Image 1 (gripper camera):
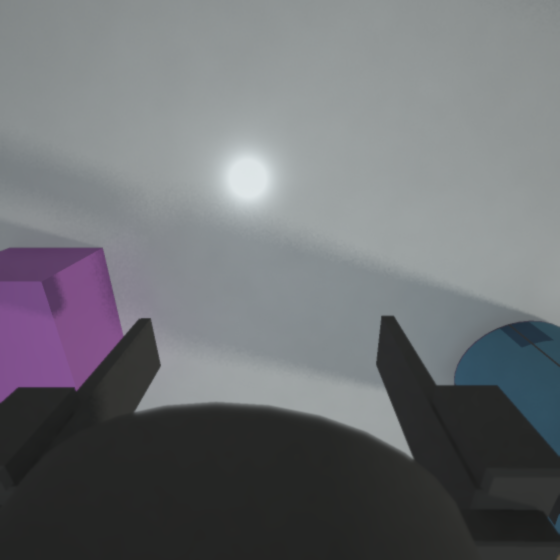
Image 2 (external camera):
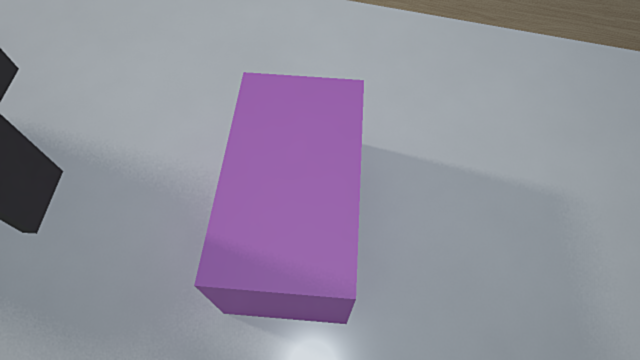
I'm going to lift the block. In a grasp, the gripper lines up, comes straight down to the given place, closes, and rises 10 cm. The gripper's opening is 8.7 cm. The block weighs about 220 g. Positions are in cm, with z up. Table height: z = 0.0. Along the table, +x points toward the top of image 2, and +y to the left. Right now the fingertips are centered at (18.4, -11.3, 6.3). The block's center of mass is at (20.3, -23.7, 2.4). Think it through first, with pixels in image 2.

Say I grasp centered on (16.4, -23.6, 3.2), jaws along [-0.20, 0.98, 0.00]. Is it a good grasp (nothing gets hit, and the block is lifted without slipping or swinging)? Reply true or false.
Open fingertips: (169, 303) and (400, 257)
Their height above the table: 3.2 cm
Way in: clear.
The fingers overlap it by 1.7 cm from their tips.
Width at the pads: 5.7 cm
Once gripped, the pads press on it about 5° from head-on.
Weight: about 220 g
Center of mass: (294, 196), 4.0 cm horizontally from the middle of where it's gripped
The pads can hold that.
Answer: true
